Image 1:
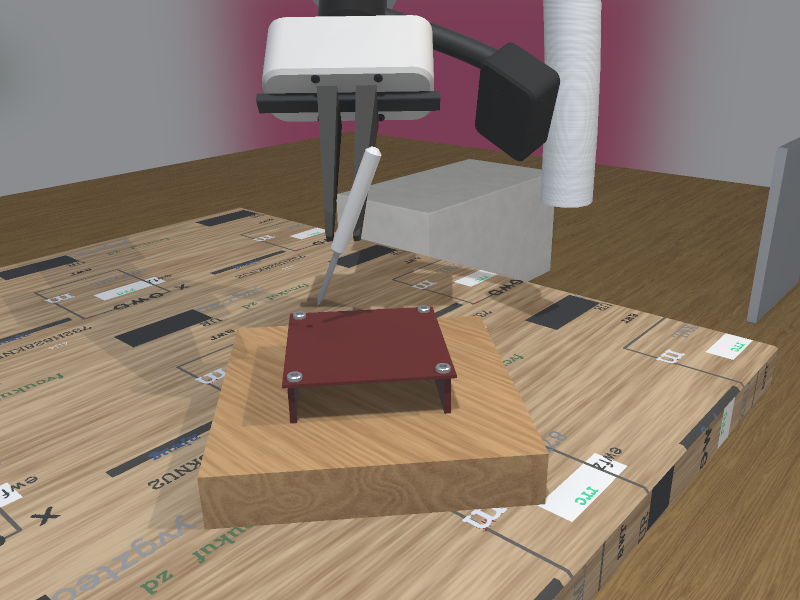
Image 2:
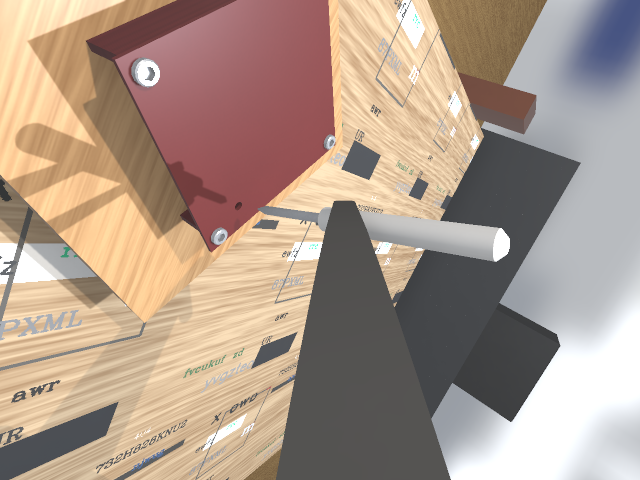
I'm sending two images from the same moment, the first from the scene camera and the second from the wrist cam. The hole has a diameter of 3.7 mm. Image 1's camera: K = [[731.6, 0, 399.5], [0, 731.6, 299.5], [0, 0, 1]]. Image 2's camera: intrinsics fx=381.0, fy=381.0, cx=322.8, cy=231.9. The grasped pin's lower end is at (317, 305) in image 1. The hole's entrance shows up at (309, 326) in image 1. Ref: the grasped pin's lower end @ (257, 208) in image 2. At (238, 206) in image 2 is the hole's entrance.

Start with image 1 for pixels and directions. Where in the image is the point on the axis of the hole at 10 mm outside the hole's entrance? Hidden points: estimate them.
(308, 308)
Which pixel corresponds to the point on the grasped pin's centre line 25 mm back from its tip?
(333, 264)
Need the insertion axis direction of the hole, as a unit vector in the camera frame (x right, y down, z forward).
[0.02, 0.93, 0.38]
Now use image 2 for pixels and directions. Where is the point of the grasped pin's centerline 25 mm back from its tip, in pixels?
(306, 216)
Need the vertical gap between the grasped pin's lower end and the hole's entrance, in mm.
11.7
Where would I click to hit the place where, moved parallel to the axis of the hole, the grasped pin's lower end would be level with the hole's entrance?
(236, 196)
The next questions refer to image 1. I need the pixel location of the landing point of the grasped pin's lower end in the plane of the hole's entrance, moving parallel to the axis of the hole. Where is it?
(319, 326)
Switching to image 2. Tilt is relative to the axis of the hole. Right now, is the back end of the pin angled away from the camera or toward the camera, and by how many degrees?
Toward the camera, 16 degrees
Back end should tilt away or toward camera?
away
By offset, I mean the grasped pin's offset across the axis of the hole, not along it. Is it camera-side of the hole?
Yes.
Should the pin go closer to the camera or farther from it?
Farther
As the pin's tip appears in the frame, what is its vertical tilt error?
Tip tilted down
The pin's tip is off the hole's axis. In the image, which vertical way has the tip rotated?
Down
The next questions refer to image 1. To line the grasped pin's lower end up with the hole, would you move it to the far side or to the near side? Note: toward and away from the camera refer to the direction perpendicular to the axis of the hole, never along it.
far side
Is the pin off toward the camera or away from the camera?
toward the camera
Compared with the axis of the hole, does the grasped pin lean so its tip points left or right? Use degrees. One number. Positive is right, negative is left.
-21
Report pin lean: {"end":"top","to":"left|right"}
{"end":"top","to":"right"}
